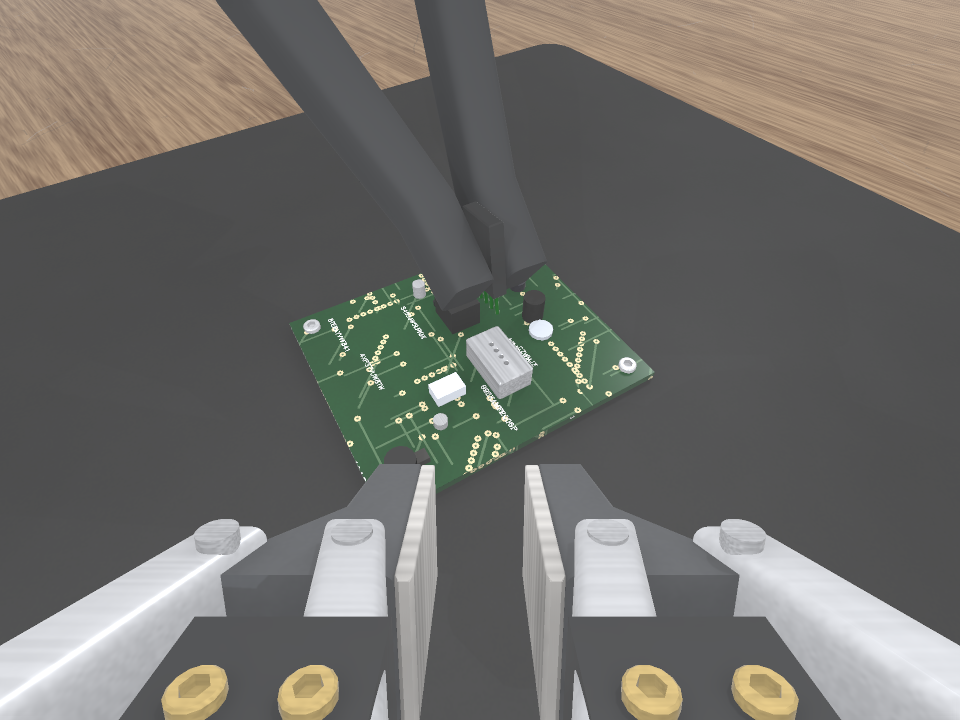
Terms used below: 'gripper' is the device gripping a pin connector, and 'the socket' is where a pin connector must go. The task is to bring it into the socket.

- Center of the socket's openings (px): x=498, y=353
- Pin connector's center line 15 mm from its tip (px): x=485, y=252
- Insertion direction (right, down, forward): [0.00, 0.63, 0.78]
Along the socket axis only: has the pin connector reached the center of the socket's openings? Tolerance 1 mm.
No
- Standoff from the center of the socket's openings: 17.6 mm
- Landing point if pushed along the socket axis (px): x=488, y=351
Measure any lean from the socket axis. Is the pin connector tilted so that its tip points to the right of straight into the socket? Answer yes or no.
yes
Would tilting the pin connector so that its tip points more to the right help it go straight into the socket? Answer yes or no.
no
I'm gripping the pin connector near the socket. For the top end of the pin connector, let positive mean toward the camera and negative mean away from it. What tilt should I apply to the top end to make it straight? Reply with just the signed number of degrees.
6
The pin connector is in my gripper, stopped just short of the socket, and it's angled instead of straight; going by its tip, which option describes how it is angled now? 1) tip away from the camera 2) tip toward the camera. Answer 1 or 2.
2
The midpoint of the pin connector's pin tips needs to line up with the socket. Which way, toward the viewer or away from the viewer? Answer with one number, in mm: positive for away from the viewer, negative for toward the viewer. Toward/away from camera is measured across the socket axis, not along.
-0.6
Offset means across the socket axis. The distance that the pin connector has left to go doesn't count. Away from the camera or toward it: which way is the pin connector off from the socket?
away
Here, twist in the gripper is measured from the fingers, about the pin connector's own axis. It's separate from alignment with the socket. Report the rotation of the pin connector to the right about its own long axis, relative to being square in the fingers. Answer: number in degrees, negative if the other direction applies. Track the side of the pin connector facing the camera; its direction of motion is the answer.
0
